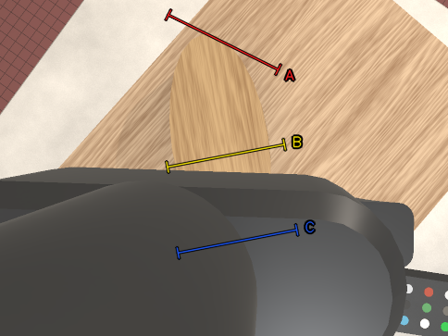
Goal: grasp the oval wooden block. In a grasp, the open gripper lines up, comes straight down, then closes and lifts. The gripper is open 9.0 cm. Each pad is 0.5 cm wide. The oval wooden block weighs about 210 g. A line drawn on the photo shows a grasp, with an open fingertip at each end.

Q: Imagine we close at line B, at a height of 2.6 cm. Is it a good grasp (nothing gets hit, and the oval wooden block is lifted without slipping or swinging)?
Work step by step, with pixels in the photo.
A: Open fingertips: (167, 167) and (284, 144)
Way in: clear.
The fingers overlap it by 1.5 cm from their tips.
Width at the pads: 6.7 cm
Once gripped, the pads press on it head-on.
Weight: about 210 g
Center of mass: (223, 140), 1.1 cm horizontally from the middle of where it's gripped
The pads can hold that.
Answer: Yes.
